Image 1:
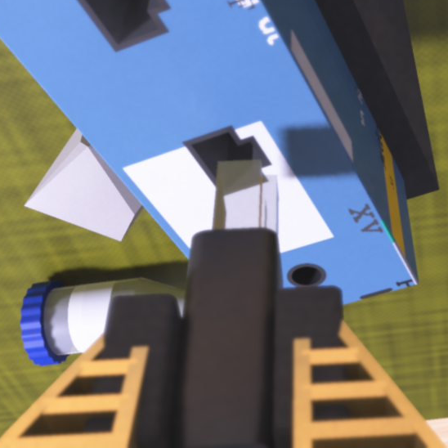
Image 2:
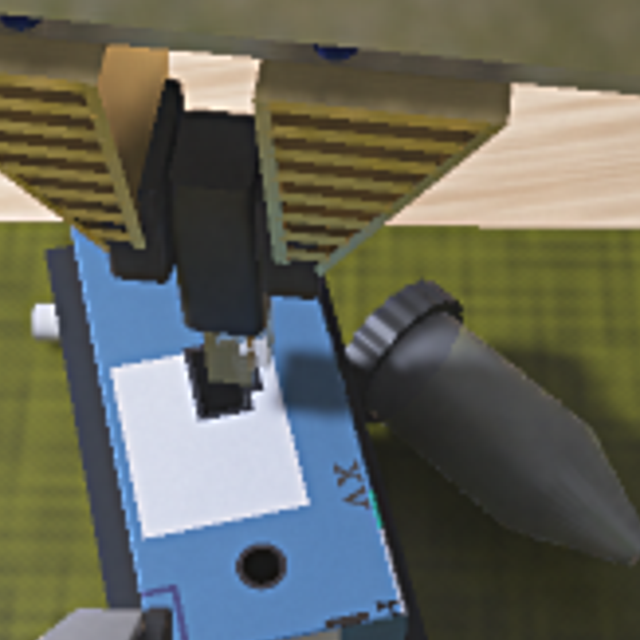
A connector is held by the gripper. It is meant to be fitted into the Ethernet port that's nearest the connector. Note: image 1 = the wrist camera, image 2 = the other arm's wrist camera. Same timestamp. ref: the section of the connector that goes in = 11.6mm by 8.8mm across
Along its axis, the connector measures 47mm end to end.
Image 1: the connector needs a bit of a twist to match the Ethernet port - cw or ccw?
ccw

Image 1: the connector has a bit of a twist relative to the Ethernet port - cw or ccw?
cw

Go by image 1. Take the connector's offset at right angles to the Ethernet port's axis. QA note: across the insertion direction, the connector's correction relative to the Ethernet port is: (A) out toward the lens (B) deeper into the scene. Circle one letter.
B

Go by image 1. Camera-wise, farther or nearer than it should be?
Nearer

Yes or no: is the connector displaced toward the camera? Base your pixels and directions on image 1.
Yes

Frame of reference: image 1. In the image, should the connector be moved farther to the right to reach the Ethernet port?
No

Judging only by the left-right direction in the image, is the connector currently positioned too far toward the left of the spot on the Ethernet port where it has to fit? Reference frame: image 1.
No
